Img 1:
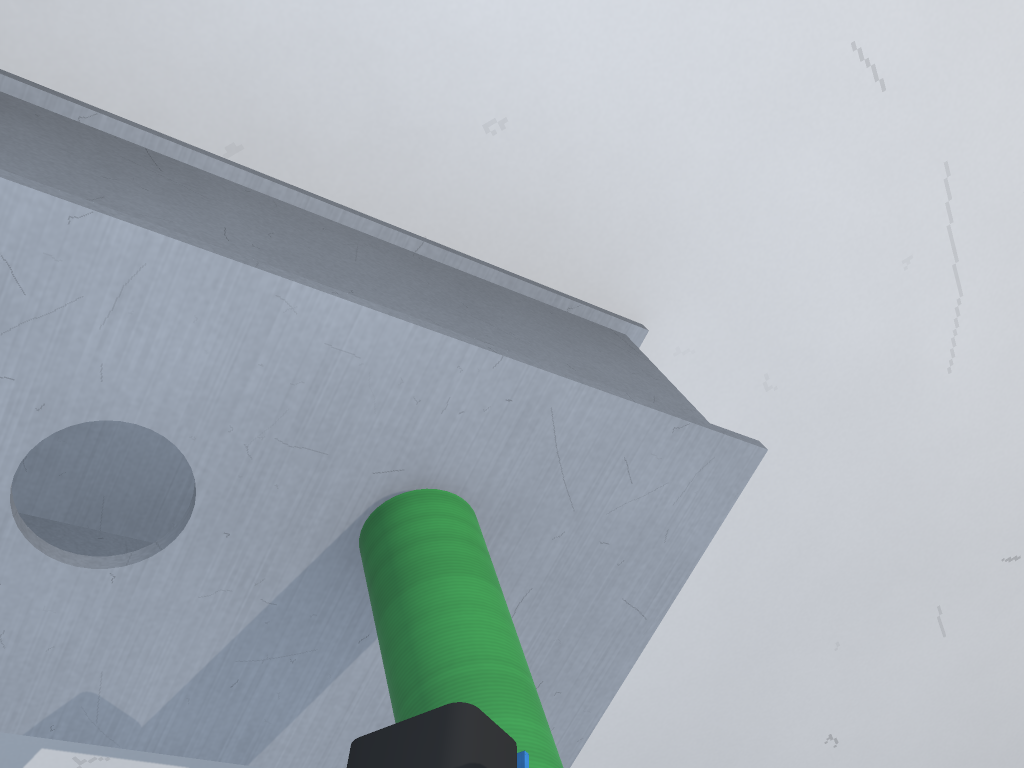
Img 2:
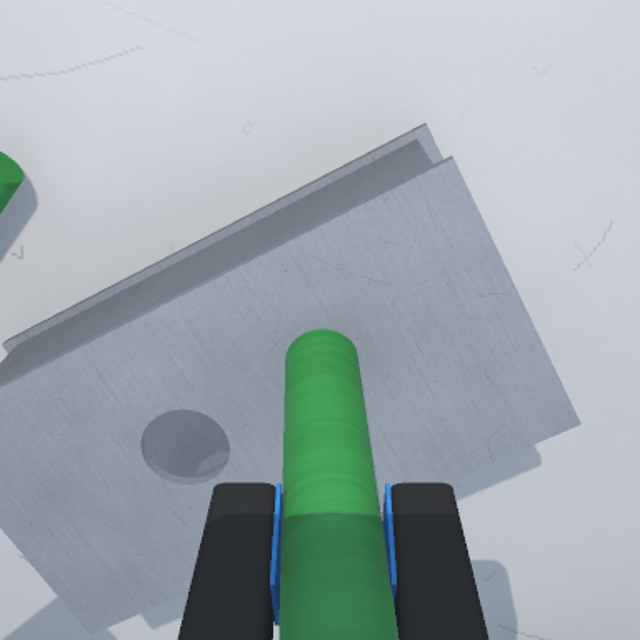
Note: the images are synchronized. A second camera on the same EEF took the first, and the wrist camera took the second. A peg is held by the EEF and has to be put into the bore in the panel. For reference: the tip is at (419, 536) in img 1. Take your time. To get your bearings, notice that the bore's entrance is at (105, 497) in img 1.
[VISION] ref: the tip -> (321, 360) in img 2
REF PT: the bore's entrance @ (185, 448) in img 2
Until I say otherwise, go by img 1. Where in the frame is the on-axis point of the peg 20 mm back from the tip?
(453, 660)
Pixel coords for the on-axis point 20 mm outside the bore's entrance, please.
(104, 613)
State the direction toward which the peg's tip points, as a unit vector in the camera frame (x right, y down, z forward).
[-0.25, -0.54, 0.80]
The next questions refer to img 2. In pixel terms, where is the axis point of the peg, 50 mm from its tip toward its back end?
(334, 575)
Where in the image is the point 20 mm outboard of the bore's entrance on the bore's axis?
(163, 514)
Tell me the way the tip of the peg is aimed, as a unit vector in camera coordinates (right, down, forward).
[-0.05, -0.42, 0.91]
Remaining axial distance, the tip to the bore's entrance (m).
0.0010 m
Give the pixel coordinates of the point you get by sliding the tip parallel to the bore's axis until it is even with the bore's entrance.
(321, 357)
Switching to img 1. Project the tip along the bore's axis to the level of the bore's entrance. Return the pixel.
(417, 531)
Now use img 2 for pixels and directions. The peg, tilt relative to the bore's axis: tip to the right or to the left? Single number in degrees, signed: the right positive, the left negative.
-4.1
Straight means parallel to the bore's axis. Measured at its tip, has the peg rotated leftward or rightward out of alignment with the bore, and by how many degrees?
Leftward, 4.1°
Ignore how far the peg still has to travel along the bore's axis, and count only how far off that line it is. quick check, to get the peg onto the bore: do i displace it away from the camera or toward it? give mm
away from the camera, 27.0 mm
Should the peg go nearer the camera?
No
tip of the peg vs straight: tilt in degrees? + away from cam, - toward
-5.2°
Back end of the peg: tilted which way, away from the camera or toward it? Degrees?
Away from the camera, 5.2°
